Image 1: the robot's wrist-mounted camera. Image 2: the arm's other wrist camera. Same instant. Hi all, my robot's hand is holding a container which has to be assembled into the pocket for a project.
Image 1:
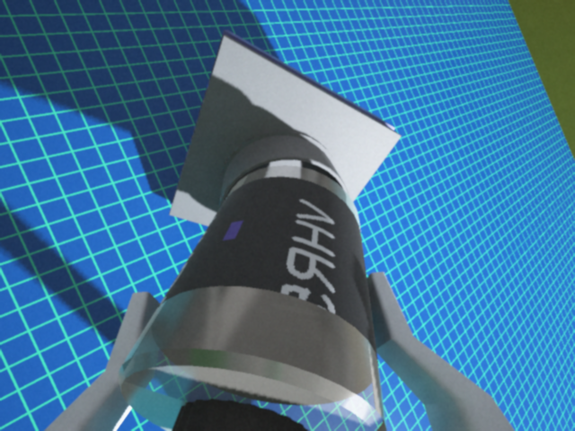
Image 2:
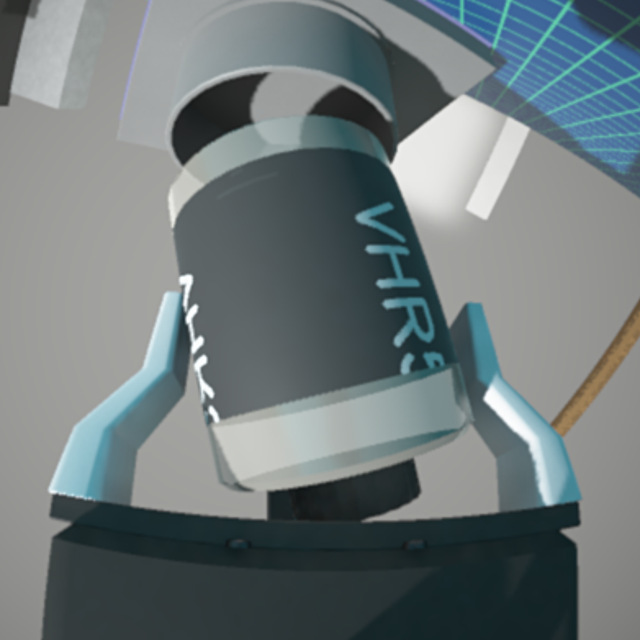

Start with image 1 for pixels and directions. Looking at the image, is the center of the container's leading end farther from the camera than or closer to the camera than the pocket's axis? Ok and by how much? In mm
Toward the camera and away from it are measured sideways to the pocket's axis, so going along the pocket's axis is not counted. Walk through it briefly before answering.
Image 1: leading end at (290, 225), pocket at (286, 219)
Image 2: leading end at (278, 184), pocket at (281, 150)
Let g be the gap along the axis, d the offset away from image 1's camera, and s the offset to the right in image 1
s ≈ 1.3 mm
In image 1 it looks 3.2 mm out along the axis: 0.6 g + 0.8 d - 0.01 s = 3.2
In image 2 it looks 9.8 mm out along the axis: 0.81 g - 0.58 d + 0.12 s = 9.8
Solving: g = 9.6 mm, d = -3.2 mm
Answer: 3.2 mm closer
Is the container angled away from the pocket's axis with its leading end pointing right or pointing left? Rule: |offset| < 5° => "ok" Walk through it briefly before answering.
Leading end at (290, 225)
50 mm back along its center line: (269, 321)
If it were straight, that would be at (309, 321)
The difference has a component of 40.0 px left
At about 3.14 px/mm, that's 40.0 / 3.14 = 12.7 mm
Its rear end leans asin(12.7 / 50) = 15° that way, so its leading end points right
Answer: Right
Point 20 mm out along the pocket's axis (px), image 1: (291, 245)
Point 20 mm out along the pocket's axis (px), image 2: (279, 210)
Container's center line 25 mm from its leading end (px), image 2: (299, 262)
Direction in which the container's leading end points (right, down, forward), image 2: [-0.21, -0.94, 0.28]
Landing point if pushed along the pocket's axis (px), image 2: (279, 157)
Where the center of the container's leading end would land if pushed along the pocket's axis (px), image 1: (287, 213)
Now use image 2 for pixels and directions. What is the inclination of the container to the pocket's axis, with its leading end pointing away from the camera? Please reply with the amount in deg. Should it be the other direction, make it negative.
1
